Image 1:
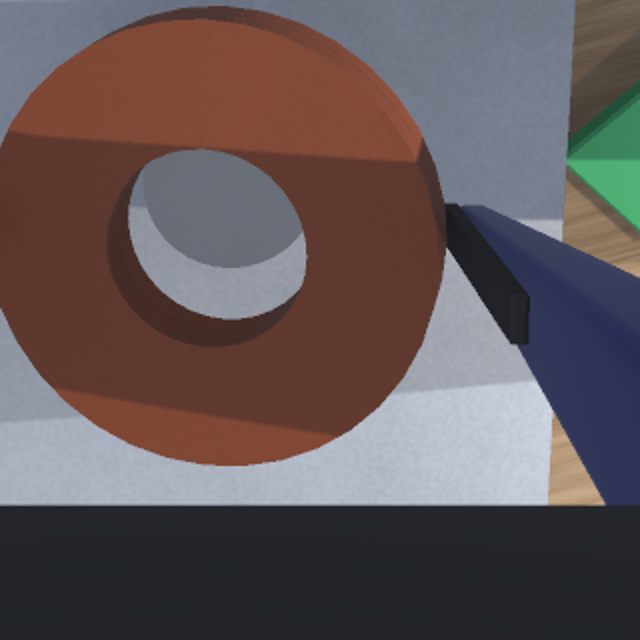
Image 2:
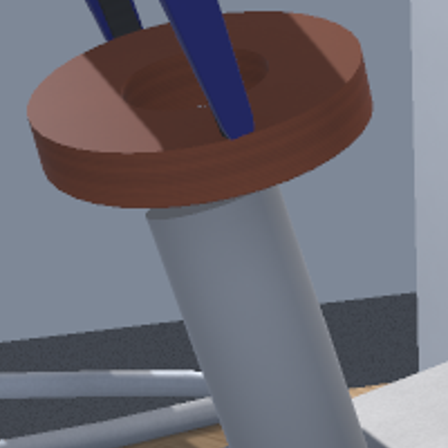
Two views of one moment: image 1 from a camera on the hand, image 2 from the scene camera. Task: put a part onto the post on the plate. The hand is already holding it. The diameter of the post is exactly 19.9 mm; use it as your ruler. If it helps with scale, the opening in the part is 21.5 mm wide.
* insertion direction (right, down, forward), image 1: [0.00, -0.18, 0.98]

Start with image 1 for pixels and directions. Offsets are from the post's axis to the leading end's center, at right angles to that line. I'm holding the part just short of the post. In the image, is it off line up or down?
down

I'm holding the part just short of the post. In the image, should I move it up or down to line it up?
up
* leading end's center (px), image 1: (223, 225)
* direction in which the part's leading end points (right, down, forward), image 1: [0.23, -0.22, 0.95]
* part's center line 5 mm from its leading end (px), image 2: (200, 101)
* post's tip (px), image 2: (210, 195)

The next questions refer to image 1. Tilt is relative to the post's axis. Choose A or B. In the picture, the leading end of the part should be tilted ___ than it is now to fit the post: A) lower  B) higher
A
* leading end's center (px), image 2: (208, 133)

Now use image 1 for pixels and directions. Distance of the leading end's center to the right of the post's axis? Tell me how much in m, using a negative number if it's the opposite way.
-0.0009

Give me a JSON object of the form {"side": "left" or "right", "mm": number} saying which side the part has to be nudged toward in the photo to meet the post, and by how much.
{"side": "right", "mm": 0.9}
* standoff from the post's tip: 0.0085 m
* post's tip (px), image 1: (230, 183)
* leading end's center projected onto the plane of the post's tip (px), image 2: (228, 190)
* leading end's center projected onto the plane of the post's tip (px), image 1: (223, 205)

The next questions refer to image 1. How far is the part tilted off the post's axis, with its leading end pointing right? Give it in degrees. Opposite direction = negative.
13

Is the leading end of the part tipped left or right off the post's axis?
right
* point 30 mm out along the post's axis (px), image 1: (232, 258)
